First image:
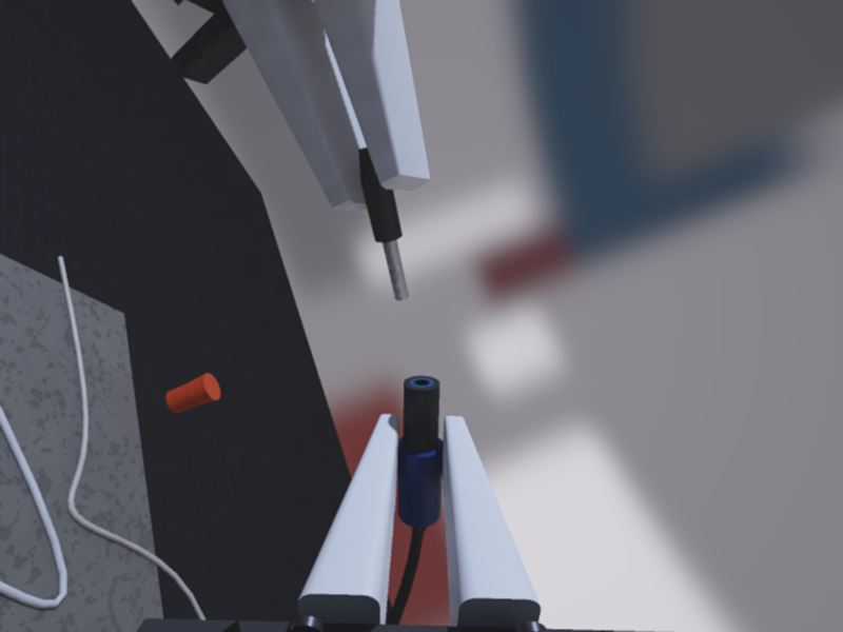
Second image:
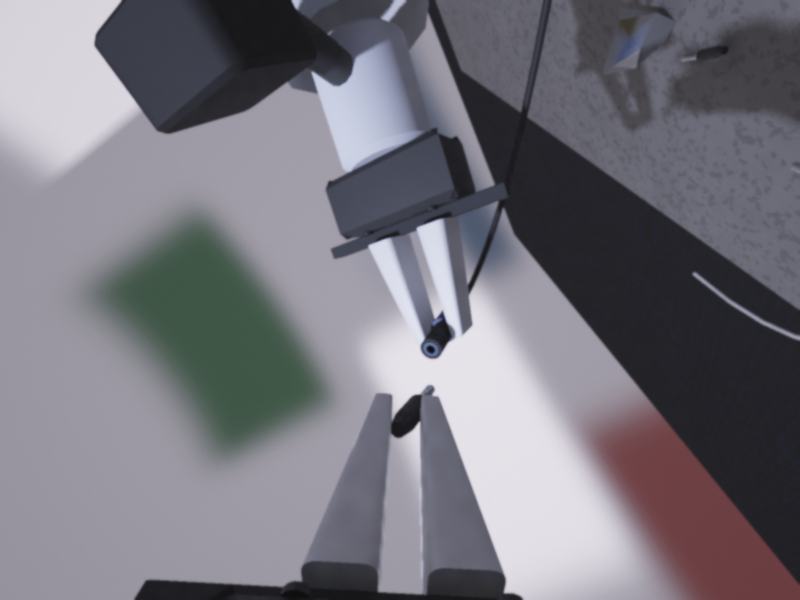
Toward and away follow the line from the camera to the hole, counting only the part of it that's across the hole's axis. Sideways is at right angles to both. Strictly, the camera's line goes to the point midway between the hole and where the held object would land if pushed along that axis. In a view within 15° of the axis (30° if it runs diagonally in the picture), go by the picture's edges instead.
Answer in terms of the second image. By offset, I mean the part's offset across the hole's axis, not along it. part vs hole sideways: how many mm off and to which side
8 mm, right
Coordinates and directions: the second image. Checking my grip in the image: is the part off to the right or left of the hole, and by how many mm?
Right, 8 mm
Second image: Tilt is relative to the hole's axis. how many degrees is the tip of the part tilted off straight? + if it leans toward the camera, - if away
-18°
